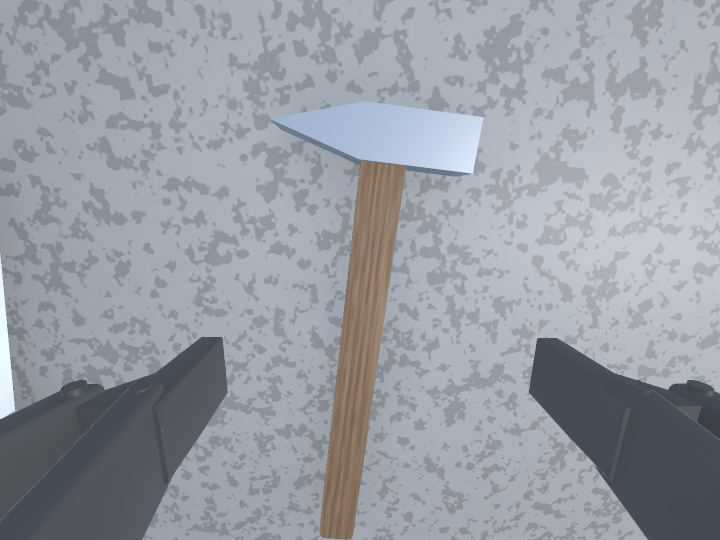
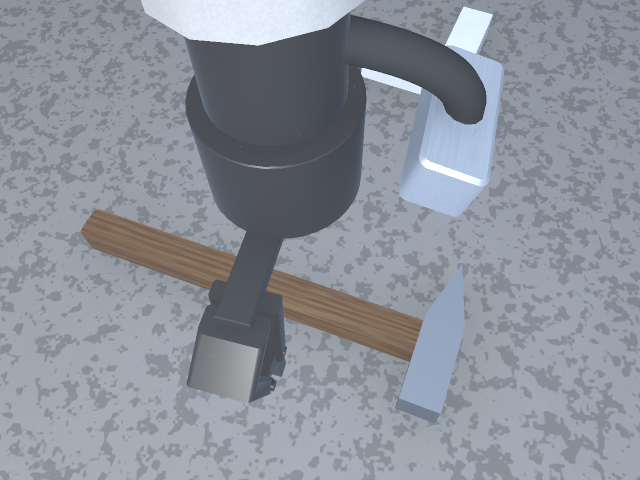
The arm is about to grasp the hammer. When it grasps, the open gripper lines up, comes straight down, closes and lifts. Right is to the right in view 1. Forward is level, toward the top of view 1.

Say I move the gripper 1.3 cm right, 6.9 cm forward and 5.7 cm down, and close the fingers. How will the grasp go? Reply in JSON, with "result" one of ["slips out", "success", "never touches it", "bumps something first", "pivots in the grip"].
{"result": "success"}
